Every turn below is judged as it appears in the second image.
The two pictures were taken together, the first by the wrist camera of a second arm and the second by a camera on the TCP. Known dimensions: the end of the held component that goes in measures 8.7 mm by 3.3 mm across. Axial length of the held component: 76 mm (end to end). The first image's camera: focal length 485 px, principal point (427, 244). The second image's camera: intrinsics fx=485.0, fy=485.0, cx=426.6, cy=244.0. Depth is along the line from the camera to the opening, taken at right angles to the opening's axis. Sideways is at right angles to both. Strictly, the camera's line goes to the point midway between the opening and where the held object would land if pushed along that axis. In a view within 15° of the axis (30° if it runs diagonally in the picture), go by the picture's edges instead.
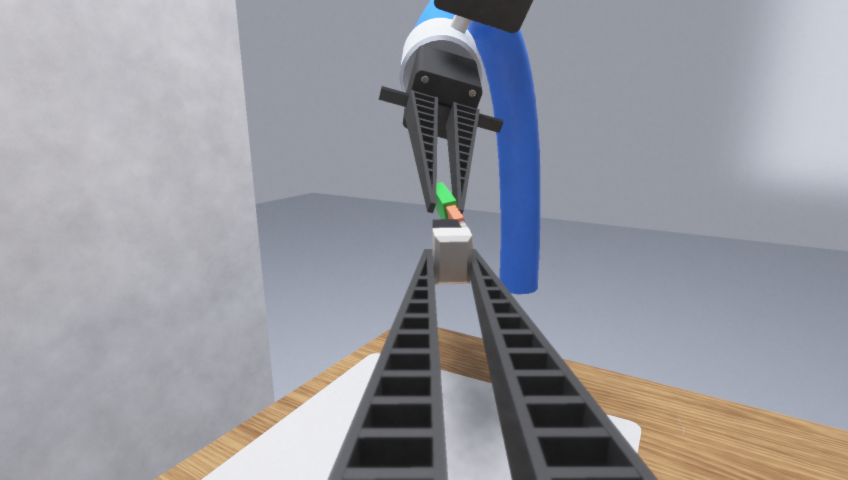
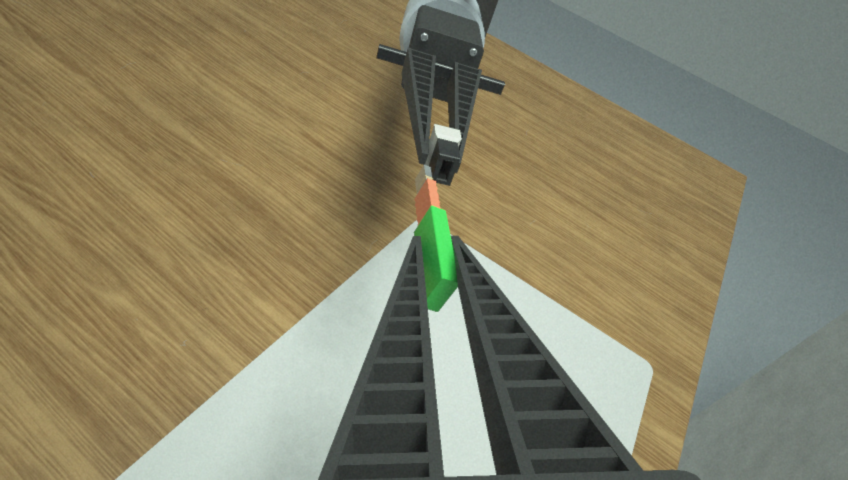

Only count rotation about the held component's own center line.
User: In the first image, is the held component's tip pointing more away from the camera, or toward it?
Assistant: toward
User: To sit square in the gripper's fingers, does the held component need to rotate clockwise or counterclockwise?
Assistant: counterclockwise
